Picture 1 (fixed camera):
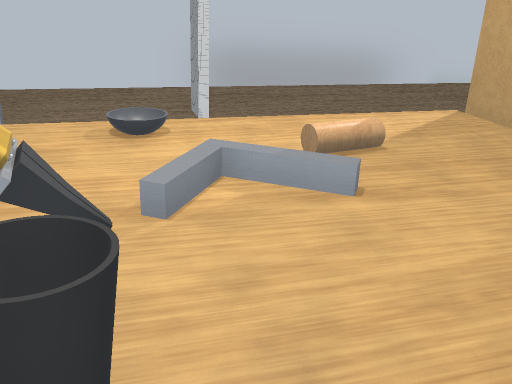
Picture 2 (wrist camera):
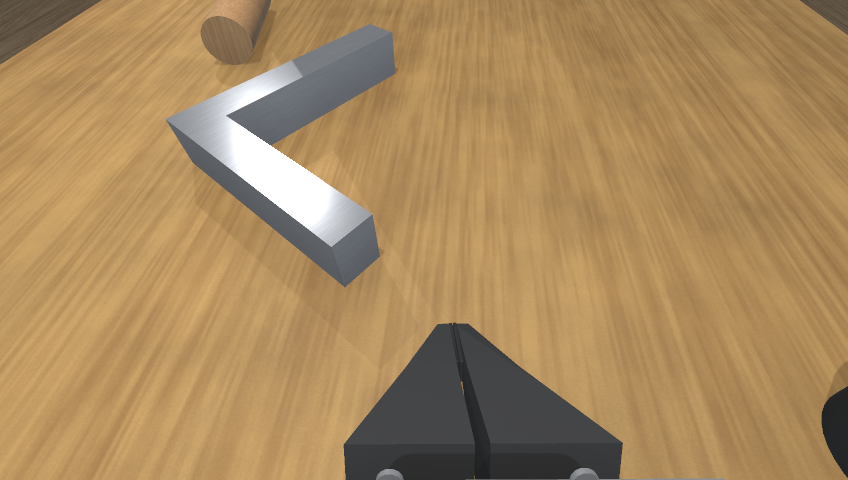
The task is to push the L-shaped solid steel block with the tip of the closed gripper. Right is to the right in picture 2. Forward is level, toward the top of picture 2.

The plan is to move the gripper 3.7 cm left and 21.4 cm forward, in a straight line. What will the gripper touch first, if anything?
Nothing
